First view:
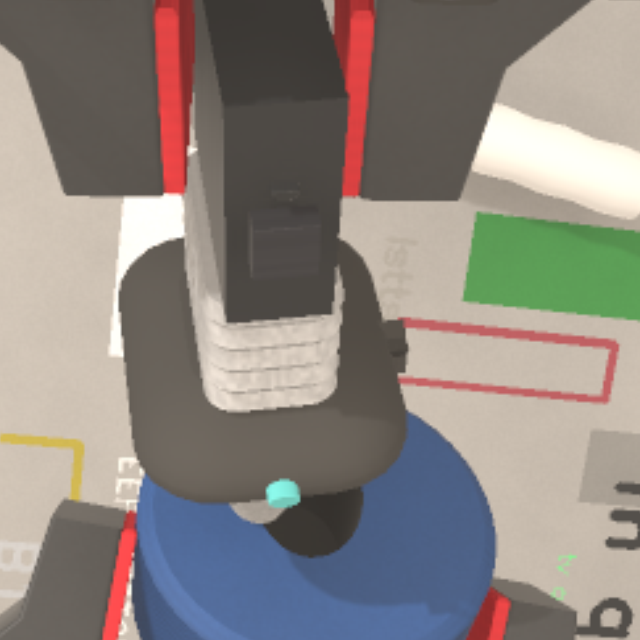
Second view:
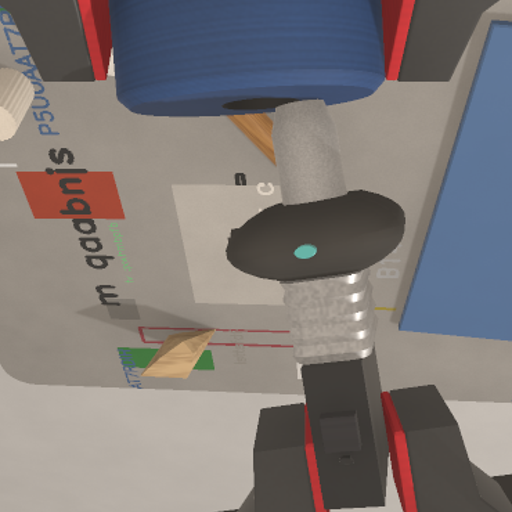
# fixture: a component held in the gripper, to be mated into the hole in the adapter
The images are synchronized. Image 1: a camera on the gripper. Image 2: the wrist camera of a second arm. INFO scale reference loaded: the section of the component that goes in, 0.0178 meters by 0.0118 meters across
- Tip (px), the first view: [255, 482]
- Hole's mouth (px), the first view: [308, 491]
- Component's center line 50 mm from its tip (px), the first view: [260, 179]
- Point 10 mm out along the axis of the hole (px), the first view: [320, 444]
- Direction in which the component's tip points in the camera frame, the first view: [0.00, 0.58, 0.81]
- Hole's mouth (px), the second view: [260, 104]
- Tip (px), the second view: [299, 104]
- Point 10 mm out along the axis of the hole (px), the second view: [264, 159]
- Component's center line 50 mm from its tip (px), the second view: [343, 369]
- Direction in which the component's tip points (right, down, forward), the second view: [-0.17, -0.98, -0.08]
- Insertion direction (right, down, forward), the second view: [-0.07, -0.99, -0.08]
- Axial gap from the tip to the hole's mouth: 0.6 mm
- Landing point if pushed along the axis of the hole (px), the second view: [299, 101]
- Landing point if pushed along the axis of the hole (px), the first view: [255, 484]
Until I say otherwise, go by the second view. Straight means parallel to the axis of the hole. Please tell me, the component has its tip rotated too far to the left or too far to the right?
Too far to the left.
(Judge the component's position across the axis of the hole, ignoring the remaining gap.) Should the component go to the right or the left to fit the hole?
It should go to the left.
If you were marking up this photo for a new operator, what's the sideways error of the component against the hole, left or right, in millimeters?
Right, 7.0 mm
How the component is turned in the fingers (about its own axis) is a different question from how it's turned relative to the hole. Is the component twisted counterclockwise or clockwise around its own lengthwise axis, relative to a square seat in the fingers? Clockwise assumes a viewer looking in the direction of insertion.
Counterclockwise
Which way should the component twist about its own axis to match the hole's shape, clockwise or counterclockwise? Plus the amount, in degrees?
Clockwise, 8.4 deg
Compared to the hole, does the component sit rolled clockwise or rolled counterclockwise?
Counterclockwise
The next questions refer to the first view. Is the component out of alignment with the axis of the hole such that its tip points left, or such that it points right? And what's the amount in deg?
Right, 5.7 deg
